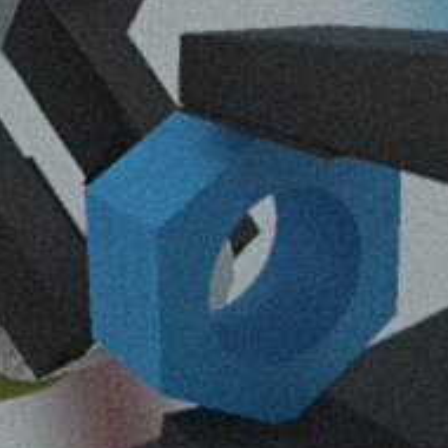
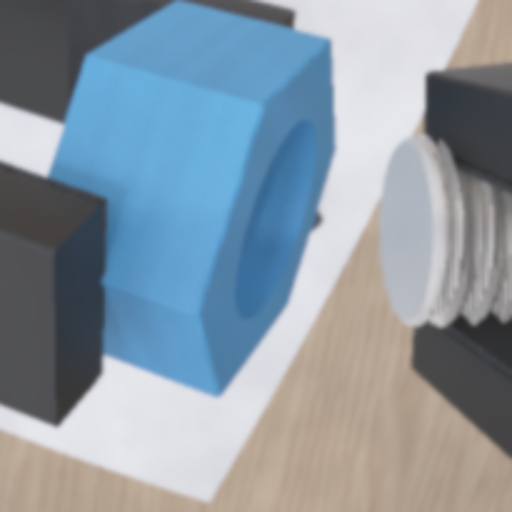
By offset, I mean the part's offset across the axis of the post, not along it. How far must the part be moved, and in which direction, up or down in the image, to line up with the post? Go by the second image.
1.3 mm down
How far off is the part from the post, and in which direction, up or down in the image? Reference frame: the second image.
1.3 mm up
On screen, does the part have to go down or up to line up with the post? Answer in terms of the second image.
Down
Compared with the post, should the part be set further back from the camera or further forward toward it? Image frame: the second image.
Further back
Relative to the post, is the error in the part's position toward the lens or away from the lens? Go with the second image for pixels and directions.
Toward the lens
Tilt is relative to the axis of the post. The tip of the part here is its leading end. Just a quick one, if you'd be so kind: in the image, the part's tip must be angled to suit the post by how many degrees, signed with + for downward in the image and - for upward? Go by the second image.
-17.1°
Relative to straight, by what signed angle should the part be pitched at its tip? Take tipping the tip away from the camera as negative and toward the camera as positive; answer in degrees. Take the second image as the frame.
-25.3°
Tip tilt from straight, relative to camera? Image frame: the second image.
25.3° toward the camera.
